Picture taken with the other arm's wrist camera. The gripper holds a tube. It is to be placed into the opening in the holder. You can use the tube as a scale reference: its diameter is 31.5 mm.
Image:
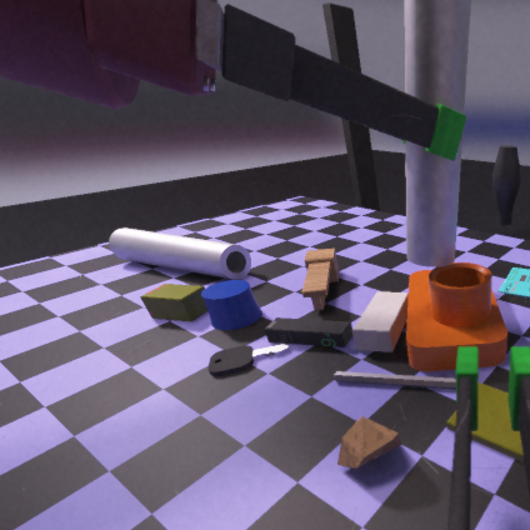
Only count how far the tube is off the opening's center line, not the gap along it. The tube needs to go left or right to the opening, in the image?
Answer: Right
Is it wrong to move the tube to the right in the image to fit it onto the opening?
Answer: No
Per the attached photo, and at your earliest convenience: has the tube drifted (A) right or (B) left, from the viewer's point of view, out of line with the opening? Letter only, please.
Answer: B
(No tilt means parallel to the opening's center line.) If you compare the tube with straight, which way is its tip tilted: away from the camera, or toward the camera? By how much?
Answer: Toward the camera, 2 degrees
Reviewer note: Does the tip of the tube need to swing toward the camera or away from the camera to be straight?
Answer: The tip needs to swing 2° away from the camera.
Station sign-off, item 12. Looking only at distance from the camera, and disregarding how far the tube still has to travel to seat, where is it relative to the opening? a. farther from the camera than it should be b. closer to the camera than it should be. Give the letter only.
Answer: a
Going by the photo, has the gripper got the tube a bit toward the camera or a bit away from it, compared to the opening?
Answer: A bit away from the camera, 8.6 mm.
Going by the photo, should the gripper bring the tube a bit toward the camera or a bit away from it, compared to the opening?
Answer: A bit toward the camera, 8.6 mm.
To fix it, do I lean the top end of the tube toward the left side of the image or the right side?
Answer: Left side
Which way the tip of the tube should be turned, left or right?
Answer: It should be turned to the right.
